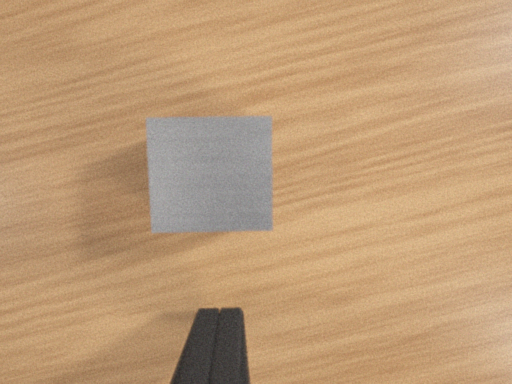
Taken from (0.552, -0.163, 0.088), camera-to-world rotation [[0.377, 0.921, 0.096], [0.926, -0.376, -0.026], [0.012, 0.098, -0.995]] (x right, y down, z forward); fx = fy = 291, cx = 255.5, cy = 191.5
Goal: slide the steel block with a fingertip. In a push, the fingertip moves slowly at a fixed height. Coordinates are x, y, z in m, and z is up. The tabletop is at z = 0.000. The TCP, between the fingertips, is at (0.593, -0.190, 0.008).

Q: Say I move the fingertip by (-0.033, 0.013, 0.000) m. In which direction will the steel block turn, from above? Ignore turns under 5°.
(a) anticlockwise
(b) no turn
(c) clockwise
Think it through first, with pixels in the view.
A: The push goes from (221, 329) to (217, 209).
In the view, it goes mostly up.
The center of mass is at (216, 173).
The push's line passes through the center of mass.
Pushing up, through the center of mass, slides it with almost no turn.
Answer: b

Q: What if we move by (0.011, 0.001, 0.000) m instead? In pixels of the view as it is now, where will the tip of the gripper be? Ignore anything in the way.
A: (237, 360)
